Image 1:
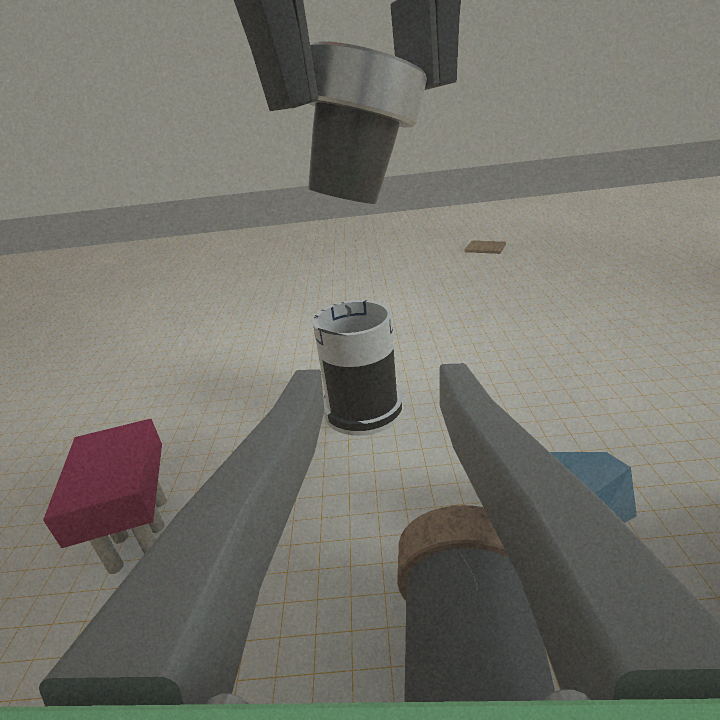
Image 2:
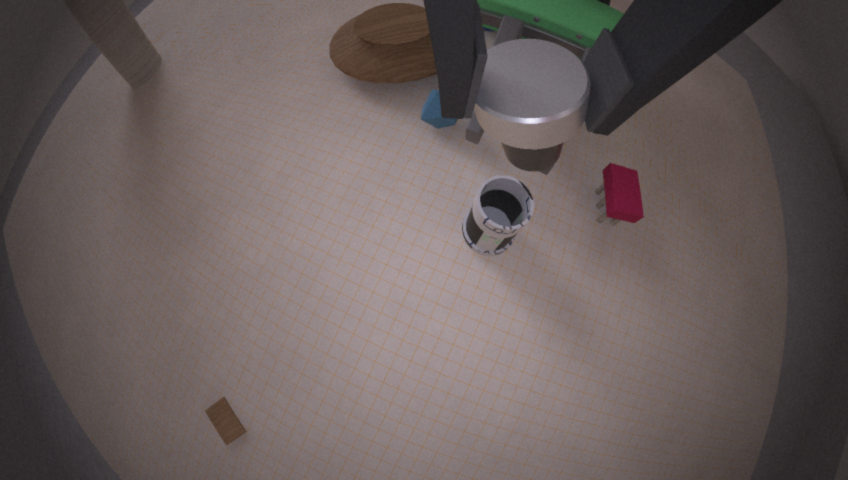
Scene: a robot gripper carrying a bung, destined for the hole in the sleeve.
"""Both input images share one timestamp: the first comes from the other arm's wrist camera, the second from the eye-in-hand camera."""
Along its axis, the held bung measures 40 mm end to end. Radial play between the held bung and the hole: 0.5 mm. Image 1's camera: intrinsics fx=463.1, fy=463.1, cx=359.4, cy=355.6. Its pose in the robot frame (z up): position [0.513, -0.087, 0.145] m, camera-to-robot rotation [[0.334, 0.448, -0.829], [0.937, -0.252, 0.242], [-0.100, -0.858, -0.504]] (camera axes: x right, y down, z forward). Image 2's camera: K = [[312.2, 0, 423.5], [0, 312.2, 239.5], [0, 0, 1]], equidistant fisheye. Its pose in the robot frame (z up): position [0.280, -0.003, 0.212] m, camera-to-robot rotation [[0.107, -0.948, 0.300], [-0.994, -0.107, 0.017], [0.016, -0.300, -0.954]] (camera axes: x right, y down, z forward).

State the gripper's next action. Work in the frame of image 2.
Tilt the bung's top 19° right, pivoting on its lower end. Shift the bung 0.0033 m down in the image. Then guide it straight in.
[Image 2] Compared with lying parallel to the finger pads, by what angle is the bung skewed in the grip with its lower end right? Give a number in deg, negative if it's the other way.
20
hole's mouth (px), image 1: (352, 316)
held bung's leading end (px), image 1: (342, 196)
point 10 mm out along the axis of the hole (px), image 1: (349, 293)
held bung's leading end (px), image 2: (532, 146)
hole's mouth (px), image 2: (505, 201)
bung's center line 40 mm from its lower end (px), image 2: (527, 73)
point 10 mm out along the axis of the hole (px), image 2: (511, 193)
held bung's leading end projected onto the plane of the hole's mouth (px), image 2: (504, 195)
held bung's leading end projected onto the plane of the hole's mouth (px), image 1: (356, 319)
